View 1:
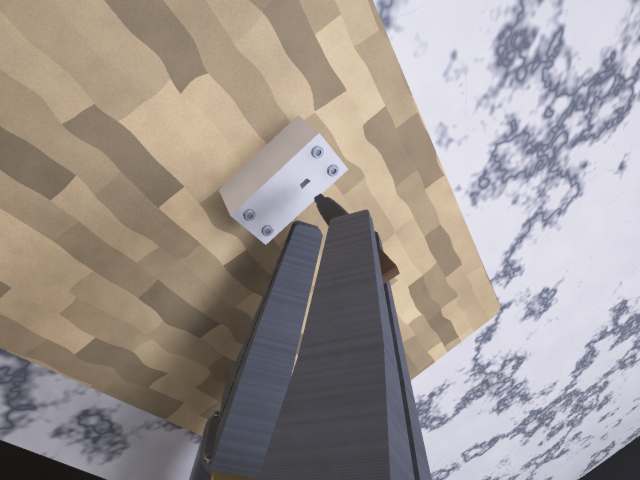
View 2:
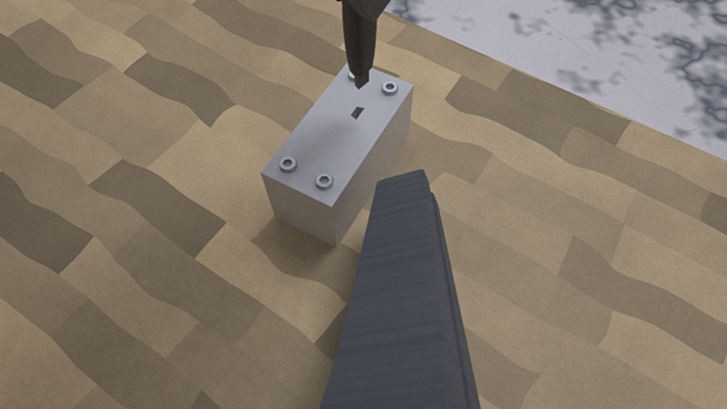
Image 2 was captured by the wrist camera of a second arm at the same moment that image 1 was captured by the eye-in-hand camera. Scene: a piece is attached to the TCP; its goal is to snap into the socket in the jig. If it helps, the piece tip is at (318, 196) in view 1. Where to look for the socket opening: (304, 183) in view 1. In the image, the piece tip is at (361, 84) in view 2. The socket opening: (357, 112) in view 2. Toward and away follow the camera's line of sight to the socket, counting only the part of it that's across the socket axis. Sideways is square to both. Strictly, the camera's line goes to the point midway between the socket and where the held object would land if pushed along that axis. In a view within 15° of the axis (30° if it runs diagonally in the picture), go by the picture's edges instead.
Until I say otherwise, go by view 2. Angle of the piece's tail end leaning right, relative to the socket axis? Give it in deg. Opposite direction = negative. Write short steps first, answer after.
Tip at (361, 84)
20 mm back along its center line: (360, 24)
If it were straight, that would be at (360, 24)
The difference has a component of 0.3 px left
At about 4.16 px/mm, that's 0.3 / 4.16 = 0.1 mm
Its tail end leans asin(0.1 / 20) = 0° that way
Answer: 0
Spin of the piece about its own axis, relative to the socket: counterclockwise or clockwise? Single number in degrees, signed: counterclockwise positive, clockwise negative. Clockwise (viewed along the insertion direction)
-13
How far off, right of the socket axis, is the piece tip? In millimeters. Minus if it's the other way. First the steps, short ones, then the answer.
Tip at (361, 84), socket at (357, 112)
Gap along the axis ≈ 12.0 mm
Pushed straight in, it lands at (361, 113)
Its miss has a component of 4.8 px right
Scale that way ≈ 3.39 px/mm
Offset = 4.8 / 3.39 = 1.4 mm
Answer: 1.4
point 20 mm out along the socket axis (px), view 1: (323, 204)
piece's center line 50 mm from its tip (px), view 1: (379, 266)
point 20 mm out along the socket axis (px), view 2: (355, 61)
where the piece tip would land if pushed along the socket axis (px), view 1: (307, 184)
